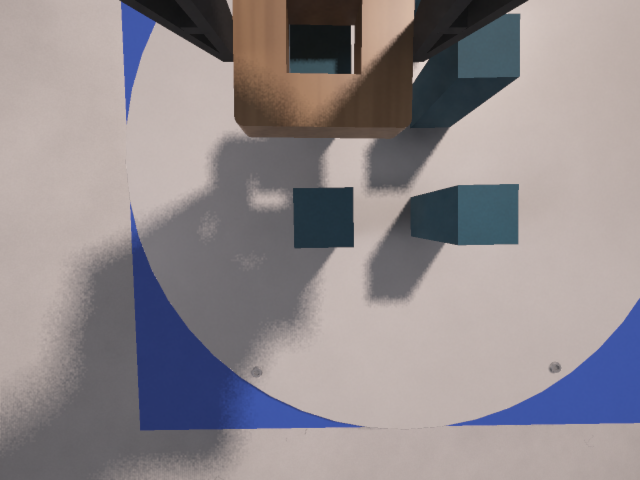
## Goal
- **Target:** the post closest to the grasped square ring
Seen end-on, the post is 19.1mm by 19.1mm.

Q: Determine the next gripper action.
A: Tilt the grasped square ring's rear end 3° to the left, pivoting on its leading end. Move the grasped square ring 4 mm further from the camera. Then guide it straight on.
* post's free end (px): [320, 49]
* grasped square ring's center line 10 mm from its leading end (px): [323, 44]
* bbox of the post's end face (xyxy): [289, 17, 351, 81]
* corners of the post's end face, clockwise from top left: [289, 18], [350, 17], [351, 80], [290, 81]
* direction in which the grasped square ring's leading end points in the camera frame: [-0.04, -0.08, 1.00]
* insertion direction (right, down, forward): [0.01, -0.05, 1.00]
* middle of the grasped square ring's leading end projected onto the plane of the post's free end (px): [321, 62]
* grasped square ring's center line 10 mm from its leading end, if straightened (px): [321, 43]
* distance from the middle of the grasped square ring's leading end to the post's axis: 4 mm
